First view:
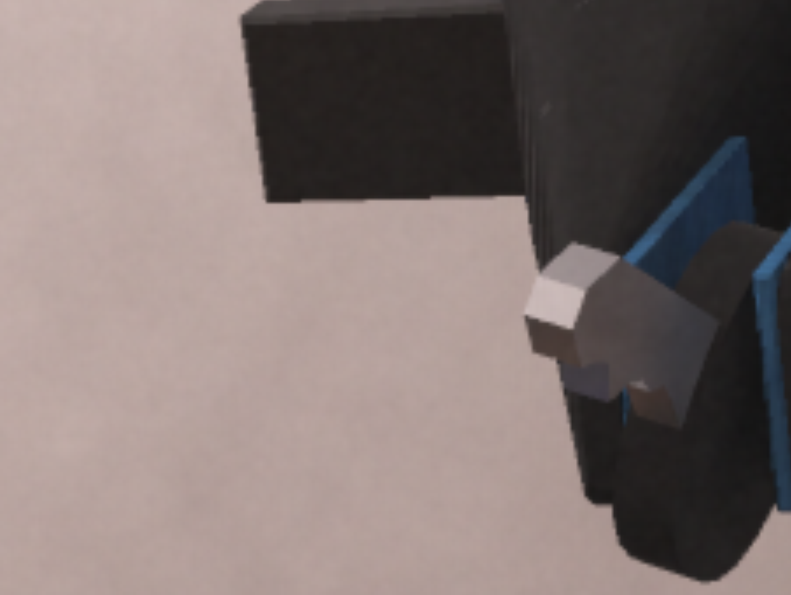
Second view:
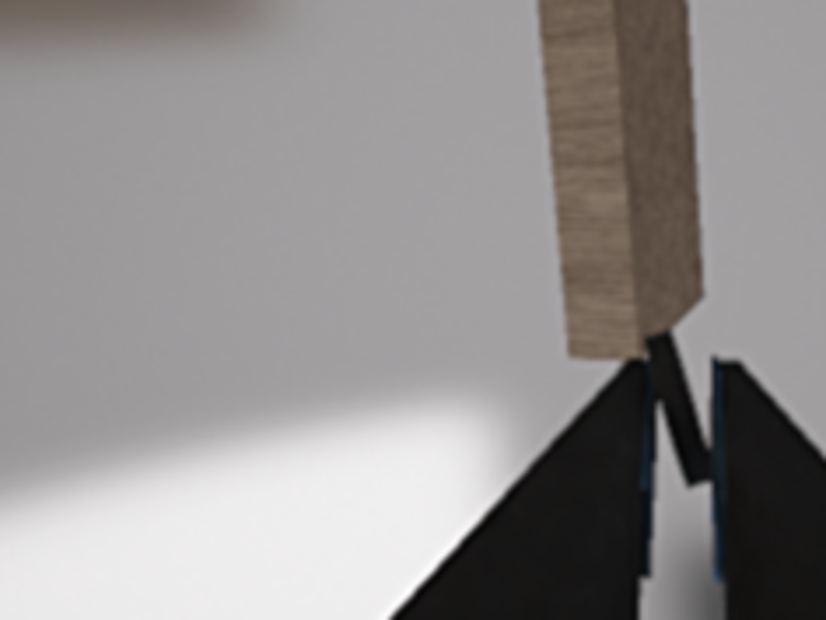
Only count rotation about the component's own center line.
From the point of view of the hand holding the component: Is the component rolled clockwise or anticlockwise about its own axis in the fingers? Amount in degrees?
17.0° anticlockwise
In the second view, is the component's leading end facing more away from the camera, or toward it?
Away
